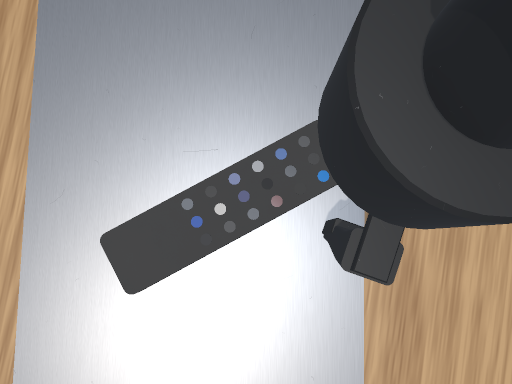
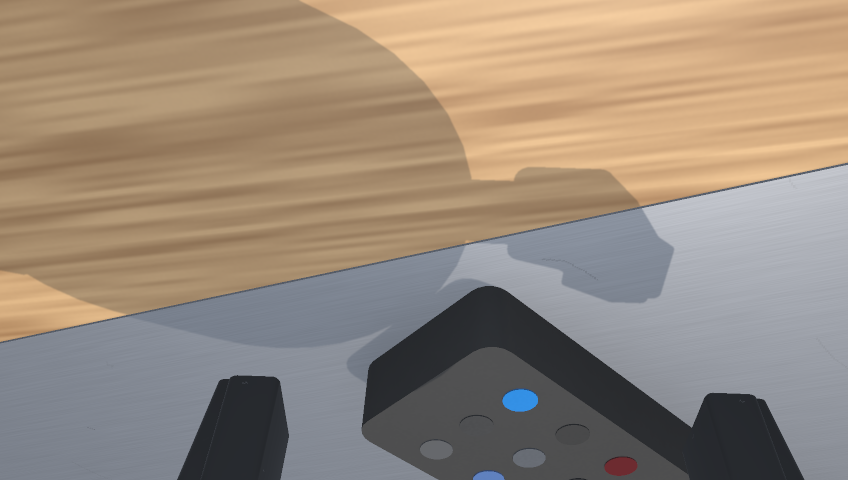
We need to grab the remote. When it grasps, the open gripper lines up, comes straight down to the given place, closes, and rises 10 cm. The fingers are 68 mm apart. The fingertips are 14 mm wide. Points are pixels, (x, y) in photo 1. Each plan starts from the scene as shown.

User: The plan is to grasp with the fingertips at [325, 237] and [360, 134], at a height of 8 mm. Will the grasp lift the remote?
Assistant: No

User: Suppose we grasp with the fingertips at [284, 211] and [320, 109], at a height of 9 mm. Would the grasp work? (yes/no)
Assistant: no

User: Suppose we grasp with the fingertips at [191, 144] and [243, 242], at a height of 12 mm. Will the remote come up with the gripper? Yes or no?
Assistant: Yes
